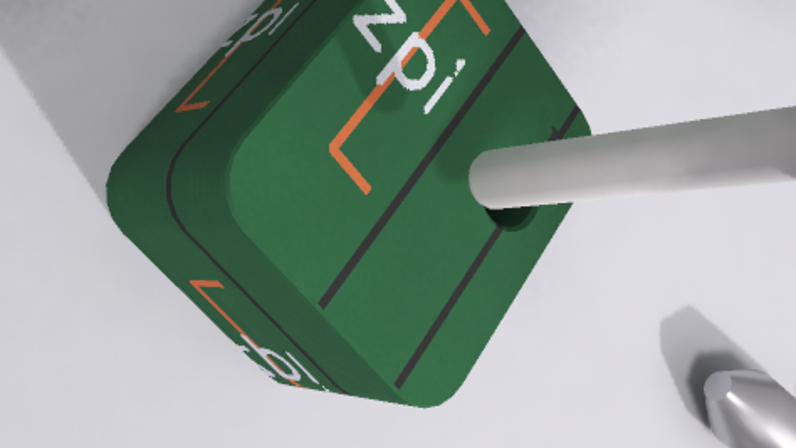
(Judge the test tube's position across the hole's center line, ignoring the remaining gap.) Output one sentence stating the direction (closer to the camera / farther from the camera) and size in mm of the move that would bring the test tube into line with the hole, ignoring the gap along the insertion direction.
Move it 15.8 mm farther from the camera.

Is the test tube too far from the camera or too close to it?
Too close to the camera, by 15.8 mm.

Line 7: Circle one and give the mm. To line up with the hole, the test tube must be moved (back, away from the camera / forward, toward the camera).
Back, away from the camera, 15.8 mm

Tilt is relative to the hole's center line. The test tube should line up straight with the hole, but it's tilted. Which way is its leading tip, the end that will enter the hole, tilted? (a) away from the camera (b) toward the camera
b

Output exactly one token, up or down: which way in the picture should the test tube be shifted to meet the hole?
down

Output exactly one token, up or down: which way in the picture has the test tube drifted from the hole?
up

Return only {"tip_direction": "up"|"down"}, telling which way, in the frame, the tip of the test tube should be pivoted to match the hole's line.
{"tip_direction": "up"}
